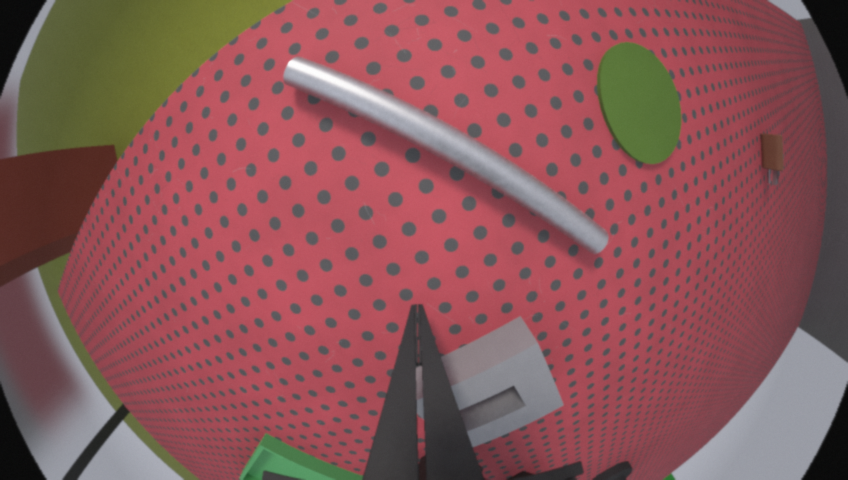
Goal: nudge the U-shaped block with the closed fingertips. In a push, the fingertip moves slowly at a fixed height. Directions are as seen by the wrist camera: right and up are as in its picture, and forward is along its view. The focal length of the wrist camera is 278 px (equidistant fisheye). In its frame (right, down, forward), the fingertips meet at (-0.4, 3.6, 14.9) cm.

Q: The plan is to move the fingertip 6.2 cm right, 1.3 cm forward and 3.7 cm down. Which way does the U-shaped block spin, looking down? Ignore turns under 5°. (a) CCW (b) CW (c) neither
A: b

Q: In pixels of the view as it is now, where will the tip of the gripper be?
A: (514, 354)

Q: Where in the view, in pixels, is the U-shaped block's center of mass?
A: (494, 390)

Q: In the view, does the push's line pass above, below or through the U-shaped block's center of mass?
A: Above it

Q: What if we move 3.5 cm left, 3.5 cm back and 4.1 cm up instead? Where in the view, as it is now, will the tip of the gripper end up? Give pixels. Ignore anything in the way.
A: (333, 227)

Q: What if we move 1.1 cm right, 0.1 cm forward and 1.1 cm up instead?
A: (436, 286)
